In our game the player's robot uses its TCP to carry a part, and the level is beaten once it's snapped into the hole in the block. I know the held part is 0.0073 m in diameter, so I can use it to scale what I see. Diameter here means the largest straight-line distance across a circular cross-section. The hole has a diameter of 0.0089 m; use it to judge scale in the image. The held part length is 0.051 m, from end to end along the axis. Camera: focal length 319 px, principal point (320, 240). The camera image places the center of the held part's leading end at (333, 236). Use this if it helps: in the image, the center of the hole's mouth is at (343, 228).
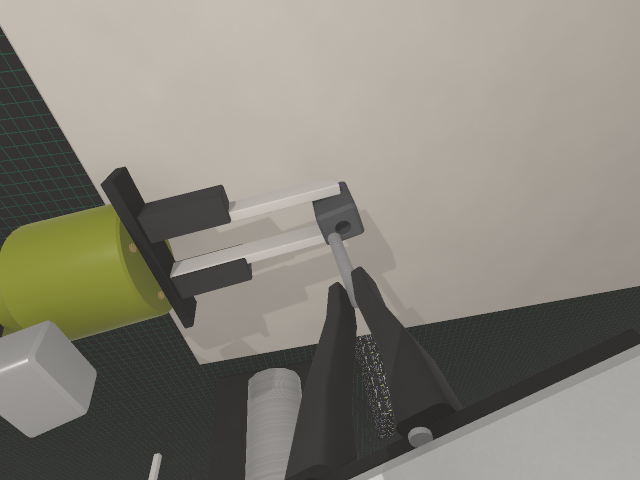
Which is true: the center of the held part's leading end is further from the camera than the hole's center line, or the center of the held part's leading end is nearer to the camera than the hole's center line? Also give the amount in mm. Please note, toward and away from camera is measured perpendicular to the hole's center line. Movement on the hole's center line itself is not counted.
3.1 mm further
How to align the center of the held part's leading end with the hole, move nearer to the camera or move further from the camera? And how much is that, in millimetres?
3.1 mm nearer
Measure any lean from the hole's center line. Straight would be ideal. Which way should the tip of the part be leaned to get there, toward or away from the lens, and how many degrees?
Away from the lens, 7°
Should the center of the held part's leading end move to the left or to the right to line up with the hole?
Right
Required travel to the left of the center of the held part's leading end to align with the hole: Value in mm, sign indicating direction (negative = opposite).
-6.9
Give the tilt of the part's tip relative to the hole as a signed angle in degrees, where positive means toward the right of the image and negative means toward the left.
-3°
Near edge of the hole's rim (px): (341, 222)
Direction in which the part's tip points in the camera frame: [-0.21, -0.62, 0.76]
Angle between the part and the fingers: 19°
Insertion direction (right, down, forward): [-0.12, -0.55, 0.83]
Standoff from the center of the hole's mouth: 0.5 mm
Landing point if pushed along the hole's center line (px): (333, 236)
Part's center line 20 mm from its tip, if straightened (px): (339, 257)
